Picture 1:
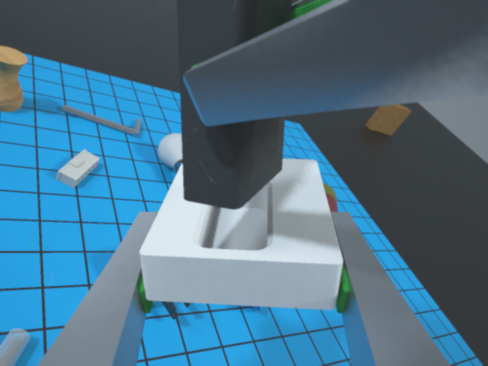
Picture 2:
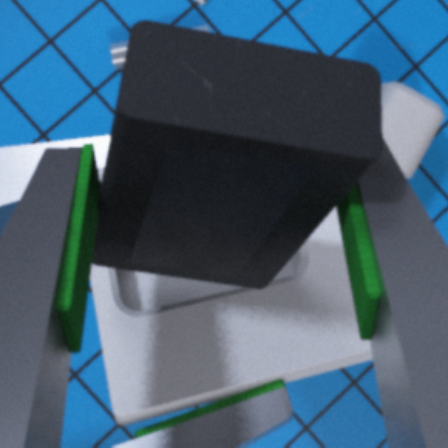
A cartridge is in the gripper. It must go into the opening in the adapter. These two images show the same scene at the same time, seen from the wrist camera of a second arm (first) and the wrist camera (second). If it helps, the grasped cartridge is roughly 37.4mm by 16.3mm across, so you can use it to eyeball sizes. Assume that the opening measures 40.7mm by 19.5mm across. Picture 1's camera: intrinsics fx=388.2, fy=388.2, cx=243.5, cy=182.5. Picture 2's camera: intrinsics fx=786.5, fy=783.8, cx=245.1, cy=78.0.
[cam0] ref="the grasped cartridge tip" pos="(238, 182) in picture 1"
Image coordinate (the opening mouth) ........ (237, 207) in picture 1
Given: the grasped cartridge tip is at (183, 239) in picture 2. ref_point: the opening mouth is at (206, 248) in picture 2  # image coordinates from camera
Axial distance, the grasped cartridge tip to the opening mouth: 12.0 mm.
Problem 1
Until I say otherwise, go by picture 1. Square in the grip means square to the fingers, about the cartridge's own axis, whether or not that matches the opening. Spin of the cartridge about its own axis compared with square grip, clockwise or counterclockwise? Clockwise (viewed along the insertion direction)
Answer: Clockwise
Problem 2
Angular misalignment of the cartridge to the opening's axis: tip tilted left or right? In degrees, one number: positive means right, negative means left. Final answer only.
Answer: -1
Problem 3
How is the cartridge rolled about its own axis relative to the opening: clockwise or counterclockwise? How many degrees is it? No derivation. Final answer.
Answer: 19° clockwise
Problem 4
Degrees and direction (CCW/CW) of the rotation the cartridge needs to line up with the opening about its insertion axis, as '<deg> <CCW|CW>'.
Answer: 19 CCW
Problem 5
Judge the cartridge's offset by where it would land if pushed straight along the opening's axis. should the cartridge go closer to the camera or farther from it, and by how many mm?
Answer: farther from the camera, 6 mm
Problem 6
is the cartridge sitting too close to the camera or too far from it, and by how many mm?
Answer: too close to the camera, 6 mm
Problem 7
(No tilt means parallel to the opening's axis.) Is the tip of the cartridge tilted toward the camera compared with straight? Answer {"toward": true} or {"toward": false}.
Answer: {"toward": true}
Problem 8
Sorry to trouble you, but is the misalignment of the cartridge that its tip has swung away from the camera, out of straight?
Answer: No
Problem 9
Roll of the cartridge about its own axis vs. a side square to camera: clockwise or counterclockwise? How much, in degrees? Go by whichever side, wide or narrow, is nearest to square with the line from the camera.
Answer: 23° clockwise
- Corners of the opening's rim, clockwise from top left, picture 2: (107, 226), (282, 189), (307, 270), (123, 313)
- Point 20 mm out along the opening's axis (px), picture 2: (213, 217)
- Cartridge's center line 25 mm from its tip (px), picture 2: (206, 191)
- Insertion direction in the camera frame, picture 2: [-0.10, 0.50, 0.86]
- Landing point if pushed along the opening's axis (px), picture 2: (181, 257)
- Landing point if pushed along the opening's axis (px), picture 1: (237, 217)
